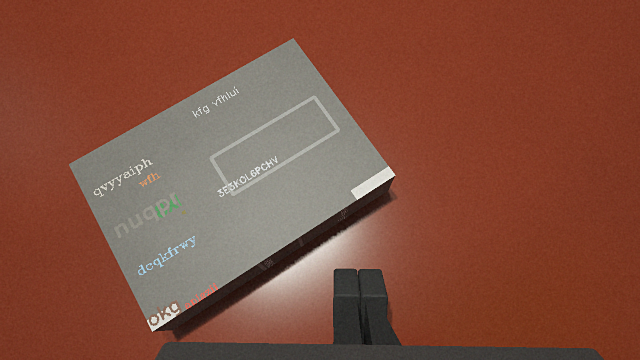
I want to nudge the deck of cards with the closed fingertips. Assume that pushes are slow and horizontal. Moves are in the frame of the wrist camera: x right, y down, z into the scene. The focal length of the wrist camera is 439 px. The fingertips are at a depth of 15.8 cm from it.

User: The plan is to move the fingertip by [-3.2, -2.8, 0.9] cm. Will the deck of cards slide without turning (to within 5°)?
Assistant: Yes

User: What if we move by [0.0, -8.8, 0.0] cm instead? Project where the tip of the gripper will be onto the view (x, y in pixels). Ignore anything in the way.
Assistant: [357, 48]

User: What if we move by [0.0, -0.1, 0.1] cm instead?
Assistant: [356, 289]

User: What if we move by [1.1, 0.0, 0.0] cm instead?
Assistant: [387, 291]

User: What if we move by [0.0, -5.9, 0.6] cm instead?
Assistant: [355, 128]
